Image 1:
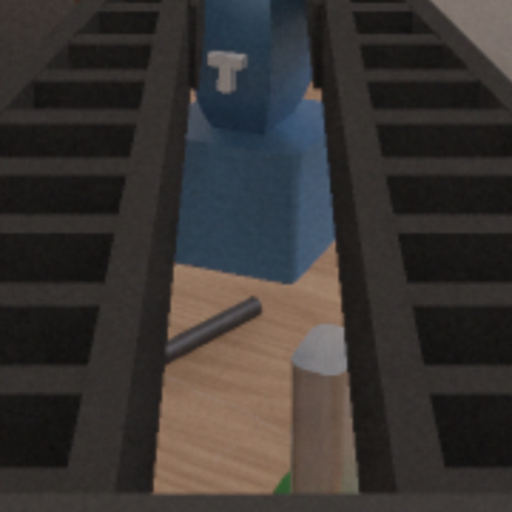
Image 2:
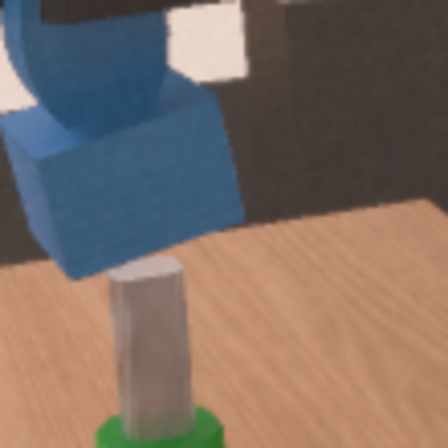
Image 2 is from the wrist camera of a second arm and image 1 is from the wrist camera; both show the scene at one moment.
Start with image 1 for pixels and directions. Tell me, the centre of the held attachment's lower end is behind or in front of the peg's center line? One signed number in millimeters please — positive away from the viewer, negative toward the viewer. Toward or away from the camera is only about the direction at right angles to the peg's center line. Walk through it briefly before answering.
Image 1: bottom at (251, 239), peg at (328, 348)
Image 2: bottom at (135, 225), peg at (144, 268)
Let g be the gap along the axis, d the offset away from image 1's camera, and s the offset to the right in image 1
s ≈ -8.7 mm
In image 1 it looks 11.6 mm out along the axis: 0.81 g + 0.58 d + 0.02 s = 11.6
In image 2 it looks 4.7 mm out along the axis: 0.94 g - 0.21 d + 0.28 s = 4.7
Solving: g = 9.2 mm, d = 7.4 mm
=> +7.4
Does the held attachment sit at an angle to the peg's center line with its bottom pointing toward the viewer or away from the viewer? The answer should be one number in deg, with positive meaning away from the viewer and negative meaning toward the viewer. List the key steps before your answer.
Bottom at (251, 239)
20 mm back along its center line: (256, 68)
If it were straight, that would be at (251, 78)
The difference has a component of 12.4 px away from the viewer
At about 3.81 px/mm, that's 12.4 / 3.81 = 3.3 mm
Its tail end leans asin(3.3 / 20) = 9° that way, so its bottom points toward the viewer
=> -9
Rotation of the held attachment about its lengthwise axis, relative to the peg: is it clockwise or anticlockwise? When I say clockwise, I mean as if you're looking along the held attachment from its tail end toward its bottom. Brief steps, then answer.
Across its bottom, its midline runs from (180, 226) to (325, 252)
Matched to the peg, that would run from (182, 225) to (324, 254)
So it's rolled about 3° anticlockwise
=> Anticlockwise
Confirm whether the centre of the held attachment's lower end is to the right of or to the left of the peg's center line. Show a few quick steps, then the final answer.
Bottom at (251, 239), peg at (328, 348)
Gap along the axis ≈ 9.3 mm
Pushed straight on, it lands at (251, 309)
Its miss has a component of 77.0 px to the left
Scale that way ≈ 8.88 px/mm
Offset = 77.0 / 8.88 = 8.7 mm
=> Left
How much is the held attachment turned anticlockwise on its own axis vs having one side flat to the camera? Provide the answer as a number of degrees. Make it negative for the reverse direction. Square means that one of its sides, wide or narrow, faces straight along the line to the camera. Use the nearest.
-21
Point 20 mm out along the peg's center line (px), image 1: (331, 188)
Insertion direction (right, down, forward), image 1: [0.00, 0.94, 0.34]
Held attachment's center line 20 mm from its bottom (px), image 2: (89, 56)
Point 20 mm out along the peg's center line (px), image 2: (128, 106)
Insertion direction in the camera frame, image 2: [0.13, 0.92, 0.37]
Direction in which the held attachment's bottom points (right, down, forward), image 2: [0.28, 0.86, 0.42]
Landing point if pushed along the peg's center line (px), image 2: (142, 303)
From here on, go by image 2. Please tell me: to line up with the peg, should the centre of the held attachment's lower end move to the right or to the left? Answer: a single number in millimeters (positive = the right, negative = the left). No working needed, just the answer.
+0.6
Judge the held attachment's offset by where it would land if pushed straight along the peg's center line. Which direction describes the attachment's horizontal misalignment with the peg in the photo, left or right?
Left
